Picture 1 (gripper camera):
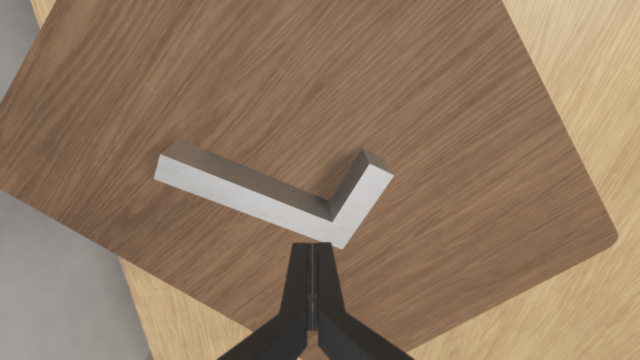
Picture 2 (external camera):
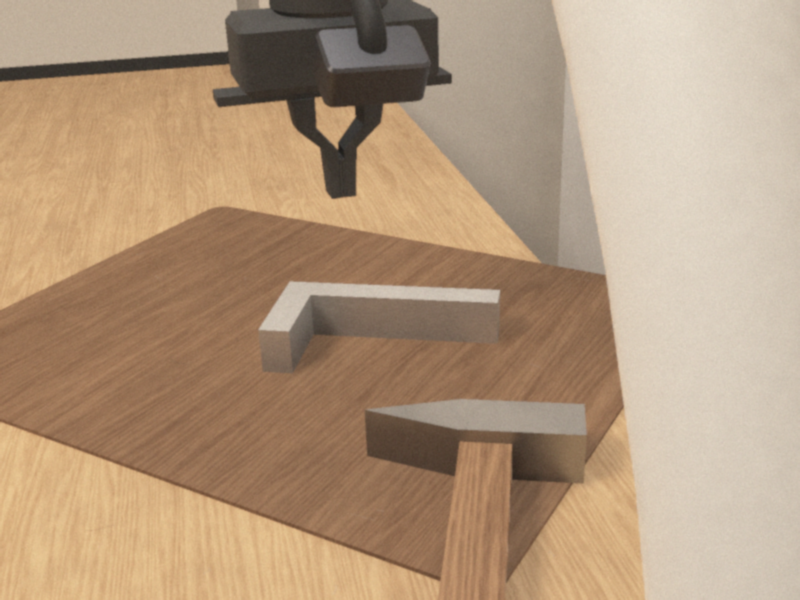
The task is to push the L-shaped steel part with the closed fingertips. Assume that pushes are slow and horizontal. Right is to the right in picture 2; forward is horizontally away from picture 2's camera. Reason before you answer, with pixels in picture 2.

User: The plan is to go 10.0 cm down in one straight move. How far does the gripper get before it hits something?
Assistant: Path of the gripper's tip: (340, 193) to (350, 342)
Height above the table: 11.3 cm to 1.3 cm
Nothing is in the way.
Answer: All the way
